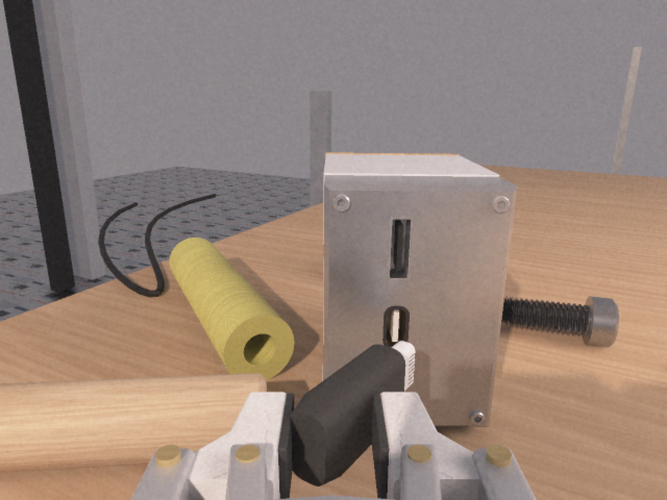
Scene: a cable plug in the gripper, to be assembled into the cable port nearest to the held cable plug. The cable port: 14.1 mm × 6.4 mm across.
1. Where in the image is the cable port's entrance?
[396, 328]

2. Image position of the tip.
[405, 363]

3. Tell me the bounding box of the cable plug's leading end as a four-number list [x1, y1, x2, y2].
[395, 340, 415, 385]

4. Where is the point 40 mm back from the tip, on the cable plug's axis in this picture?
[329, 429]

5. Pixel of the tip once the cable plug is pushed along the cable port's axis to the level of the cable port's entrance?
[395, 327]

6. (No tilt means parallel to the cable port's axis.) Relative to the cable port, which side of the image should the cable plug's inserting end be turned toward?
Left

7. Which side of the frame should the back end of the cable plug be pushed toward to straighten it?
Right

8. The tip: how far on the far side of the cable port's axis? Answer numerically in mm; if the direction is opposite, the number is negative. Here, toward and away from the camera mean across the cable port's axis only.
0

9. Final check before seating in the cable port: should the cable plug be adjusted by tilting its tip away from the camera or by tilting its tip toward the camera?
It should be adjusted by tilting its tip 13° toward the camera.

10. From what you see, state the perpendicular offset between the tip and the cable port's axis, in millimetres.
0 mm
